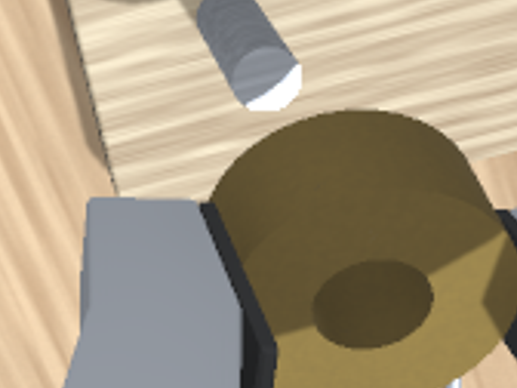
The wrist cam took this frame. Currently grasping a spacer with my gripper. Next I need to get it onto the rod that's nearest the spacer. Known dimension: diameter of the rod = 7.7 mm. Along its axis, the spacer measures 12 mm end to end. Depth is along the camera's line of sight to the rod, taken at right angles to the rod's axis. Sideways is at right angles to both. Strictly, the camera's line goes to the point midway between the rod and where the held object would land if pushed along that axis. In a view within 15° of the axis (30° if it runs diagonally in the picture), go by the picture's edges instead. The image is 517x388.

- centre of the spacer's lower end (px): (337, 219)
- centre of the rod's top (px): (266, 79)
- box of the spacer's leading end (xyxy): [201, 108, 476, 319]
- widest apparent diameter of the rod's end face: 72 px
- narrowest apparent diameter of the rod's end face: 62 px
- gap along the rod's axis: 31.7 mm
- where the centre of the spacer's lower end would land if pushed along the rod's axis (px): (258, 87)
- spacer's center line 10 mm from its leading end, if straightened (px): (370, 273)

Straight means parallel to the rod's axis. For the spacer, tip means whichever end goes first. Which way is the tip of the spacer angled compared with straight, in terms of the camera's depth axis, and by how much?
Toward the camera, 9°

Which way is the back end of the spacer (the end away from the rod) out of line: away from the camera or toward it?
Away from the camera

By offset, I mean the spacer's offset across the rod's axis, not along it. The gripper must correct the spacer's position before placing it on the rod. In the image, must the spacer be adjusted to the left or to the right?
To the right

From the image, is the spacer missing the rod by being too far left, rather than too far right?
Yes
